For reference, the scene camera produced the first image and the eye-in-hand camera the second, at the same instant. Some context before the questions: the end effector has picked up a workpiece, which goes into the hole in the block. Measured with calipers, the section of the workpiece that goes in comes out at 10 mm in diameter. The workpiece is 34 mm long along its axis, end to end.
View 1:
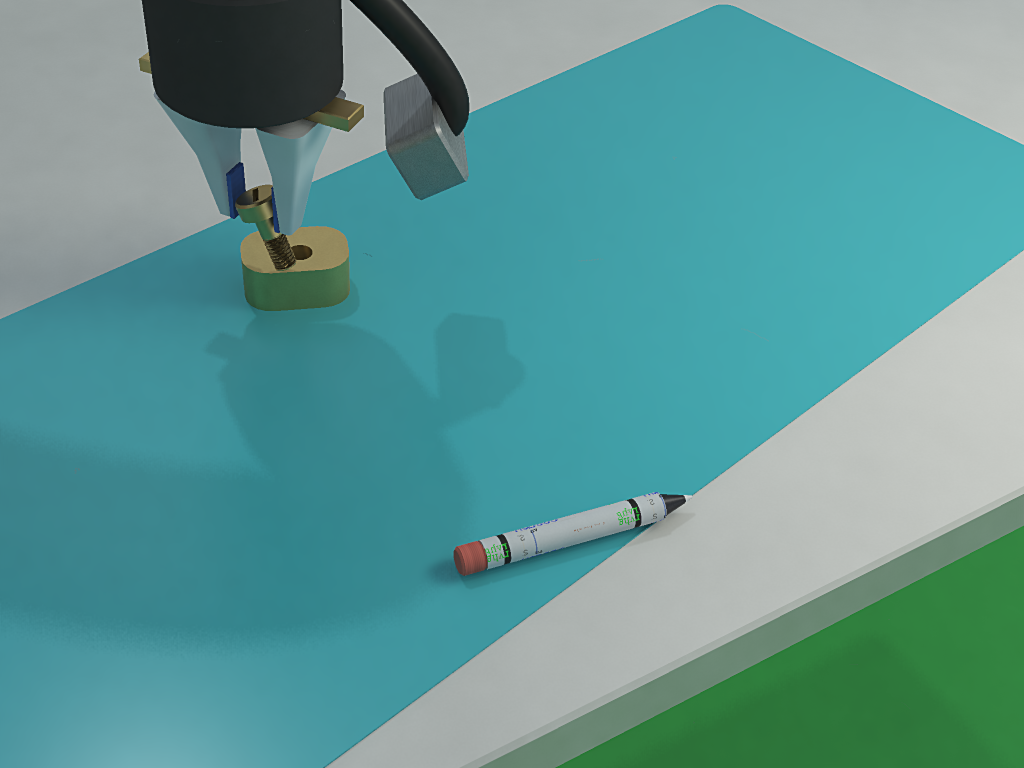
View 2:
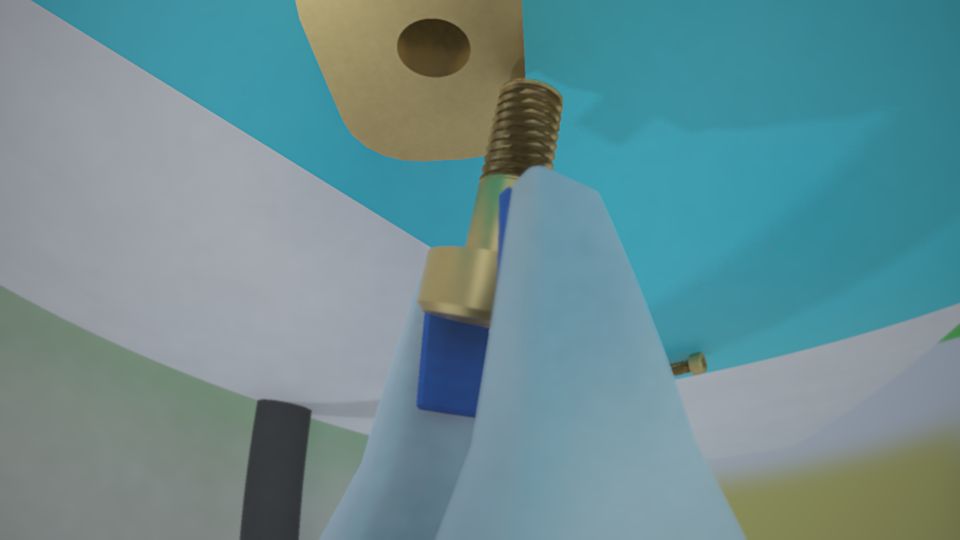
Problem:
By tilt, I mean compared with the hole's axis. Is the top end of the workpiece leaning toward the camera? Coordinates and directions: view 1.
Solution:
No
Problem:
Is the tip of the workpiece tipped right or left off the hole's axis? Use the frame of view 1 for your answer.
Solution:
Right
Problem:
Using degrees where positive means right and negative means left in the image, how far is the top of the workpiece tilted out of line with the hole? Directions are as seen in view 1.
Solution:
-17.9°
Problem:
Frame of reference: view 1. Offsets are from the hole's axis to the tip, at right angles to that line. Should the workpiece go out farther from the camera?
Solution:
Yes
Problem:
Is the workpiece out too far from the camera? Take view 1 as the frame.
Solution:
No
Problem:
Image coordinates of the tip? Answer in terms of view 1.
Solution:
[286, 265]
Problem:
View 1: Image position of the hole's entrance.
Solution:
[299, 252]
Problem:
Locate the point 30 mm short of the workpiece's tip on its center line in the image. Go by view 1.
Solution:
[259, 204]
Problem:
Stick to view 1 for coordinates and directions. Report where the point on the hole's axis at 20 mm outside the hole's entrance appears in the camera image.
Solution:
[297, 214]
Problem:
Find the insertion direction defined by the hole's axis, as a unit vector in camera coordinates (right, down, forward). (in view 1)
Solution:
[-0.06, 0.74, 0.67]
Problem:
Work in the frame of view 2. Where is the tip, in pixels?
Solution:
[531, 95]
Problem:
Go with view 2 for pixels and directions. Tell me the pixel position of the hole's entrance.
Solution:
[433, 49]
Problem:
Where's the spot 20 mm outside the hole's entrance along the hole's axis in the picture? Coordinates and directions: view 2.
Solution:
[415, 142]
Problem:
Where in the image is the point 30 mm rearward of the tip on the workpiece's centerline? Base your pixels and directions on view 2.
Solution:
[492, 291]
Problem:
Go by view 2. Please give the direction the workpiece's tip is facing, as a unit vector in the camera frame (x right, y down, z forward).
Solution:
[0.20, -0.97, 0.15]
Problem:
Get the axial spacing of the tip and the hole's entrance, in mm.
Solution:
4 mm
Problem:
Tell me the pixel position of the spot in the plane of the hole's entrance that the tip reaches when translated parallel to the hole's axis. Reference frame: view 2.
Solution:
[531, 77]
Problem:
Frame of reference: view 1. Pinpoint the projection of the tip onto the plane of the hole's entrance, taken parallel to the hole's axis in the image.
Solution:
[286, 273]
